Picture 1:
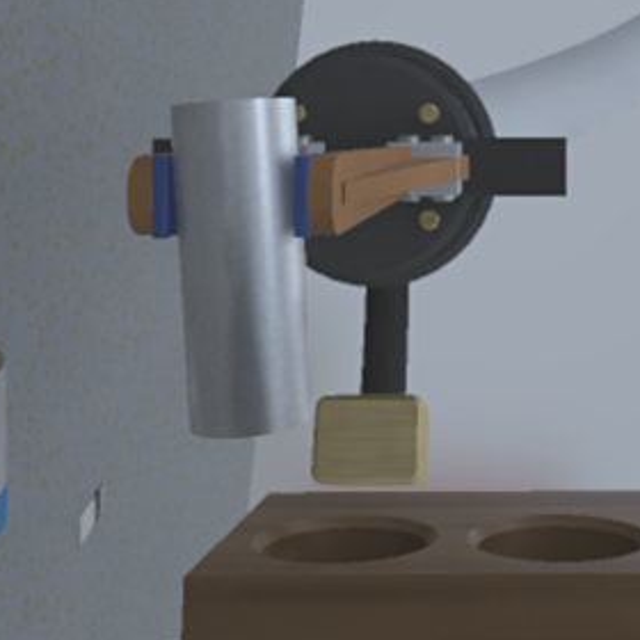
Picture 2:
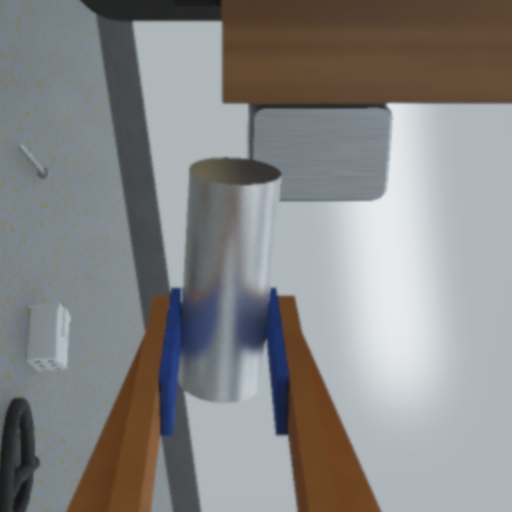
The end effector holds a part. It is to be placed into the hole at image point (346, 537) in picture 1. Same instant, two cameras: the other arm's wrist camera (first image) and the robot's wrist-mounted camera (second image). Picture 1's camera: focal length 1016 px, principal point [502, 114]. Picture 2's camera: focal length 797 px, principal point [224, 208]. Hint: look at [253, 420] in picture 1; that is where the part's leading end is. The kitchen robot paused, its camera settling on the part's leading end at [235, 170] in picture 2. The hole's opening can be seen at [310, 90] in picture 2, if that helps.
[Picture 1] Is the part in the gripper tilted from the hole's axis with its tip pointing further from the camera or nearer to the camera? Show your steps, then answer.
If it were straight, the part would be seen about 82° from end-on
It's seen about 76° from end-on
Its tail end leans 82 - 76 = 6° nearer to the camera, so its tip points further from the camera
Final answer: further

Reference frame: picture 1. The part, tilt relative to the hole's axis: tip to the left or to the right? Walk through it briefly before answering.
Tip at [253, 420]
30 mm back along its center line: [238, 193]
If it were straight, that would be at [260, 193]
The difference has a component of 20.4 px to the left
At about 7.65 px/mm, that's 20.4 / 7.65 = 2.7 mm
Its tail end leans asin(2.7 / 30) = 5° that way, so its tip points to the right
Final answer: right

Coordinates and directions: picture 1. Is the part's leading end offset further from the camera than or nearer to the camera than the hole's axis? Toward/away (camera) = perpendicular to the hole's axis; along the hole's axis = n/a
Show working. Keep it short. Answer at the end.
Tip at [253, 420], hole at [346, 537]
Gap along the axis ≈ 13.5 mm
Pushed straight in, it lands at [249, 527]
Its miss has a component of 14.4 px further from the camera
Scale that way ≈ 1.96 px/mm
Offset = 14.4 / 1.96 = 7.3 mm
Final answer: further

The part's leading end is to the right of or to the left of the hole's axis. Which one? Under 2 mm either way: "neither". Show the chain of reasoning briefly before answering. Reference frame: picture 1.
Tip at [253, 420], hole at [346, 537]
Gap along the axis ≈ 13.5 mm
Pushed straight in, it lands at [249, 527]
Its miss has a component of 97.0 px to the left
Scale that way ≈ 8.0 px/mm
Offset = 97.0 / 8.0 = 12.1 mm
Final answer: left
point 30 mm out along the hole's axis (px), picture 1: [350, 294]
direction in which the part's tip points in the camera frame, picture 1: [0.07, 1.00, -0.02]
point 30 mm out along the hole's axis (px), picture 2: [306, 253]
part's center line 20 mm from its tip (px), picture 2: [227, 274]
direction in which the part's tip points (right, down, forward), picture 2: [0.07, -0.94, -0.34]
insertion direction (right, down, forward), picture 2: [0.00, -0.98, -0.22]
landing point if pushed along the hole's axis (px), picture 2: [235, 92]

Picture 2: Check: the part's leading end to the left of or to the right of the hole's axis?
left
